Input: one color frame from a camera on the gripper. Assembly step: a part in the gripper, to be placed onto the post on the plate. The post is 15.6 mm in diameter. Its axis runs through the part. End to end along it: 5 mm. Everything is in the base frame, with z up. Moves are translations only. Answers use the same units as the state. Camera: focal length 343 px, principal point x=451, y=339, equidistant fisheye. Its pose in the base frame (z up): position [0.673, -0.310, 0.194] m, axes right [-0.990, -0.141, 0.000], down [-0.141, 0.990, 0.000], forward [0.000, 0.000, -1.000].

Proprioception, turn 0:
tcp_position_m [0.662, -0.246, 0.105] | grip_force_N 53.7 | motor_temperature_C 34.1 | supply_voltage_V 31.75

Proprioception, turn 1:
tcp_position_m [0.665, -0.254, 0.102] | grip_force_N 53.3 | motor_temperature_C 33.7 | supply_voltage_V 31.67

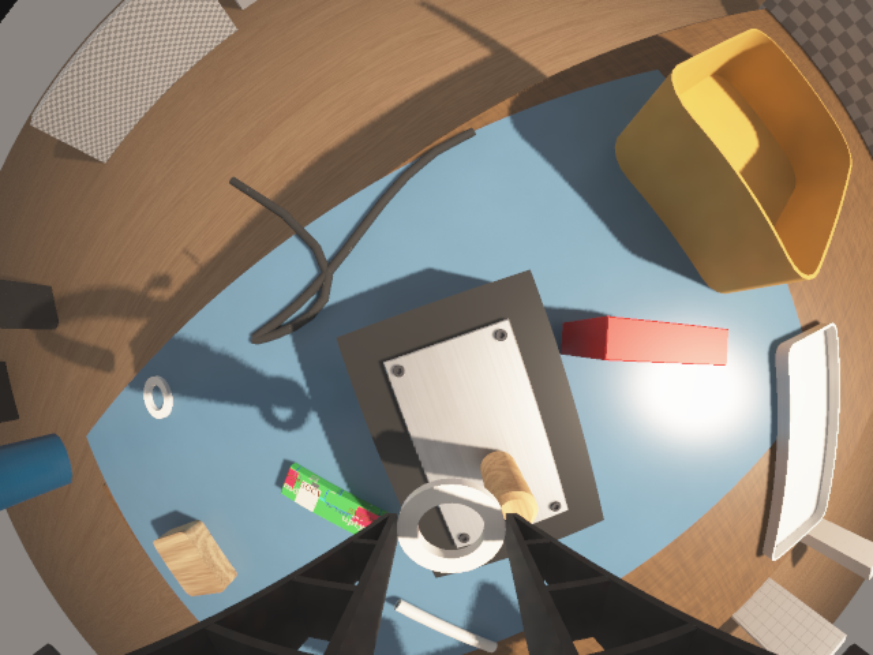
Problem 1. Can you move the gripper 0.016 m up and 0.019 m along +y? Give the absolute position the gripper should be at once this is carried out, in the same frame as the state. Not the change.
[0.665, -0.235, 0.118]
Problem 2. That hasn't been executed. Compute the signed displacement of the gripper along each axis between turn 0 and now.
[0.003, -0.008, -0.003]
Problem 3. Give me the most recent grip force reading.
53.3 N
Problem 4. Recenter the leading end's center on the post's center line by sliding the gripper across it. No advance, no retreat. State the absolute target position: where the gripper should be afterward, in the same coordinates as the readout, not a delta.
[0.645, -0.258, 0.102]
